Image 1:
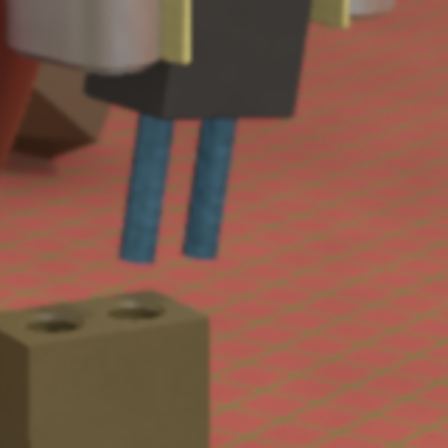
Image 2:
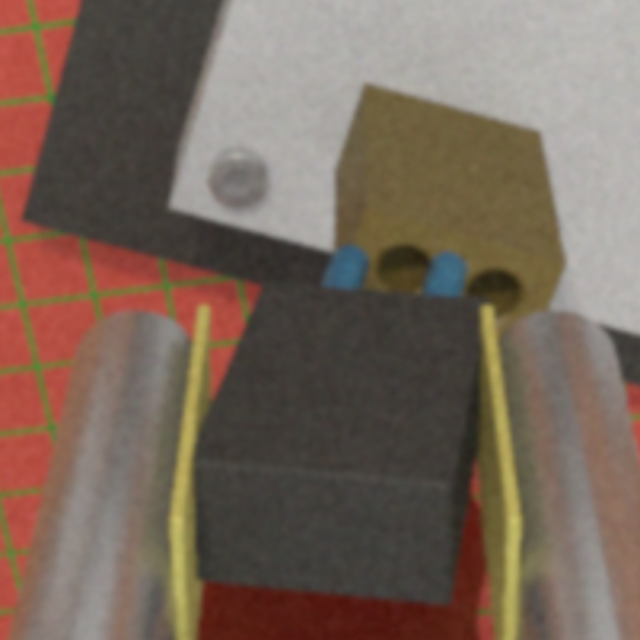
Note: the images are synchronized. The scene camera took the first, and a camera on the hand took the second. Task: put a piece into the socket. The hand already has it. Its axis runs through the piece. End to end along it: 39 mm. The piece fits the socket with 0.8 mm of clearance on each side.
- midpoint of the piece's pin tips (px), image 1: (167, 258)
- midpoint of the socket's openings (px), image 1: (93, 316)
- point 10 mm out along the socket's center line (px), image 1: (92, 204)
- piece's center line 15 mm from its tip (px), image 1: (193, 86)
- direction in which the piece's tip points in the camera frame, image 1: [-0.19, 0.94, 0.29]
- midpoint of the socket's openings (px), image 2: (449, 284)
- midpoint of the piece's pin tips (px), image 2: (399, 266)
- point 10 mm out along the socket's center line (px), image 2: (454, 346)
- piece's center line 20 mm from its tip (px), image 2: (362, 386)
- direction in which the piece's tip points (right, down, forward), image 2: [0.16, -0.33, 0.93]
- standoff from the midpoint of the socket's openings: 5.3 mm
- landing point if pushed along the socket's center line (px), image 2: (397, 235)
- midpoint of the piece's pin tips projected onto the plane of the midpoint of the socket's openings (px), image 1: (167, 317)

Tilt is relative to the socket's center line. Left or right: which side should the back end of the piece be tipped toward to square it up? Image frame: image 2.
Right

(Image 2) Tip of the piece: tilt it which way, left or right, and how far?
8.6° to the left

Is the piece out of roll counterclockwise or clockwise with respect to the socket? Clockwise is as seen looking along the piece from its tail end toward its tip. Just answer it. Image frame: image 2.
counterclockwise

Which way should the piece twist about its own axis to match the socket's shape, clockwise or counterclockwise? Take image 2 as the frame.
clockwise

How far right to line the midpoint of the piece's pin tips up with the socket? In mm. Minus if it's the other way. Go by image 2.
4.0

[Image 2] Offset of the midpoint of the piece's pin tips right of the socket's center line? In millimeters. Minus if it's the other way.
-4.0

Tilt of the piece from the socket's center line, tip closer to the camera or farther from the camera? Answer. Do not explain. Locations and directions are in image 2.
farther

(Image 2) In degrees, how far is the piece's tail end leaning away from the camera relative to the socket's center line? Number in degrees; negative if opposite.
-3.5

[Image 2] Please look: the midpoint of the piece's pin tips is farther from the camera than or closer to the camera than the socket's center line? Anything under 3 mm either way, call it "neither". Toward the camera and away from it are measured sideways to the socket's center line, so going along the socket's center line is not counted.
closer

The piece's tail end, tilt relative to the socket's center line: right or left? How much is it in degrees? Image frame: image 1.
8.1 degrees right

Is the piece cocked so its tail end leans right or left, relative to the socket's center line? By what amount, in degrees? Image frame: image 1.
8.1 degrees right
